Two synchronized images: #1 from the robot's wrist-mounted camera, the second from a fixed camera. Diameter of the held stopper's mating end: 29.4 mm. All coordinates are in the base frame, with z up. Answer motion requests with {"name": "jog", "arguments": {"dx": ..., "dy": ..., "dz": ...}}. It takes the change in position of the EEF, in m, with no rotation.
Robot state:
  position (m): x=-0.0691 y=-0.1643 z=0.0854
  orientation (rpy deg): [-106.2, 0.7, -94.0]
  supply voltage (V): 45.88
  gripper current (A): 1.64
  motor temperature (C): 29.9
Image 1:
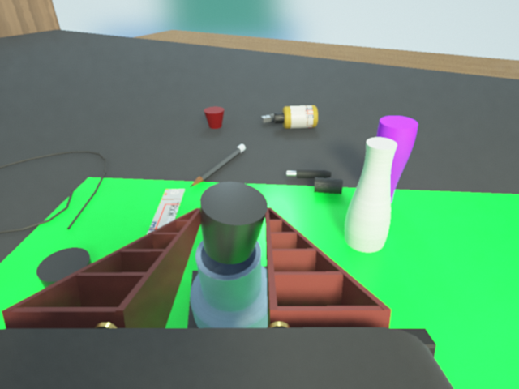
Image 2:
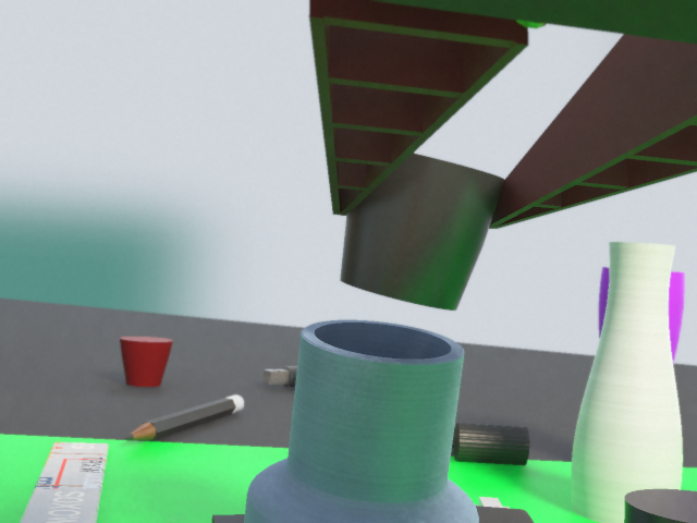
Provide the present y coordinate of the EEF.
-0.1643 m
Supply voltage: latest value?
45.88 V
